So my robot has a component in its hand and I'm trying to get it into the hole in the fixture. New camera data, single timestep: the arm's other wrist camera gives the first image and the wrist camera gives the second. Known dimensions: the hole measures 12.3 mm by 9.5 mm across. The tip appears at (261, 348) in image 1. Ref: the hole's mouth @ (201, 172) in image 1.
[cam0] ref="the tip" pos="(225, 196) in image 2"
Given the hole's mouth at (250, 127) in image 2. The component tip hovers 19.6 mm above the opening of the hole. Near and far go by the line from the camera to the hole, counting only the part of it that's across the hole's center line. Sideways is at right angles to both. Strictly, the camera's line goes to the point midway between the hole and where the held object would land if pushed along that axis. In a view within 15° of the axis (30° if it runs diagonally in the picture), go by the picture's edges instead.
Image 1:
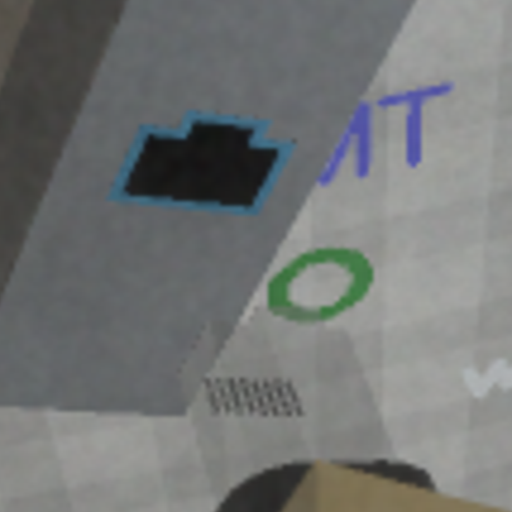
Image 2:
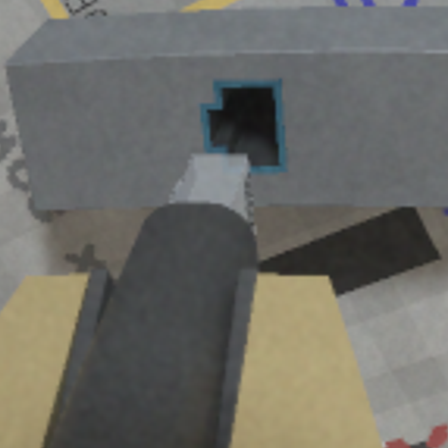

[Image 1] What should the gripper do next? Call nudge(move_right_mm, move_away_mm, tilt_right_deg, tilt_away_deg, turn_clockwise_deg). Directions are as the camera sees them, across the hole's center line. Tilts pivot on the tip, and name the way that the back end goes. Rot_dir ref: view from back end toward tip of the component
nudge(-0.1, 0.0, 0, 0, 0)
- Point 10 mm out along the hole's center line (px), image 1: (229, 258)
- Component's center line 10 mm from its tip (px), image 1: (296, 452)
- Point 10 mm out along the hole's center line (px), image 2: (238, 160)
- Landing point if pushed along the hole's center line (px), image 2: (250, 126)
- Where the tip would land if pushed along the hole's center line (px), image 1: (202, 172)
